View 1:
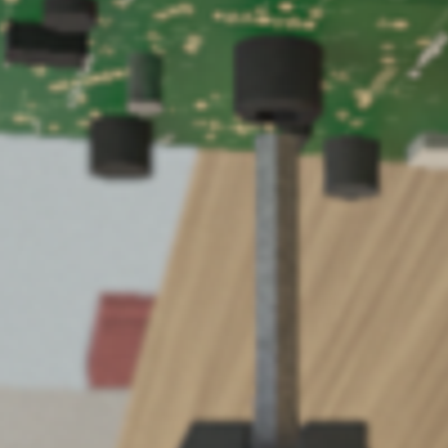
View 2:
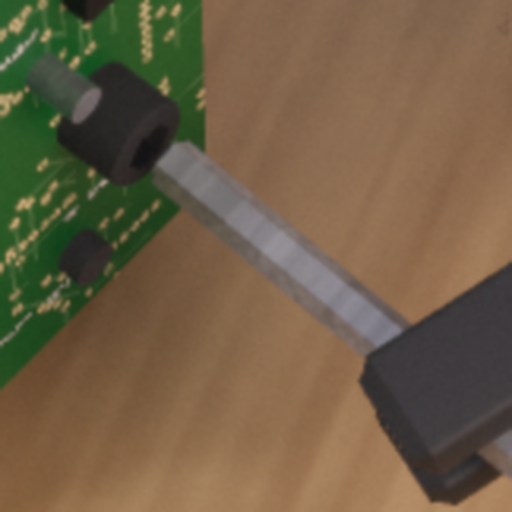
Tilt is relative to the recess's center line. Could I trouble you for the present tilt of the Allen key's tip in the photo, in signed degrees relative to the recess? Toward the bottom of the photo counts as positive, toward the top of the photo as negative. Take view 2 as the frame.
-3°
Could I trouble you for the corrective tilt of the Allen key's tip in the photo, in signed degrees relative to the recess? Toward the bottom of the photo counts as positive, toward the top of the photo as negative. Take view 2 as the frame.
+3°
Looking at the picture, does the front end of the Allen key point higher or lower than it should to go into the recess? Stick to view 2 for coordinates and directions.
higher
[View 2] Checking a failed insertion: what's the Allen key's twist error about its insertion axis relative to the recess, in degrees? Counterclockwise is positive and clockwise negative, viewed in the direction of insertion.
14°
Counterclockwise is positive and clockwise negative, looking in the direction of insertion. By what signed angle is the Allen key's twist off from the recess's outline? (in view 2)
+14°
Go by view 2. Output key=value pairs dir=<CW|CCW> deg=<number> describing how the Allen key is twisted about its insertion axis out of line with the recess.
dir=CCW deg=14
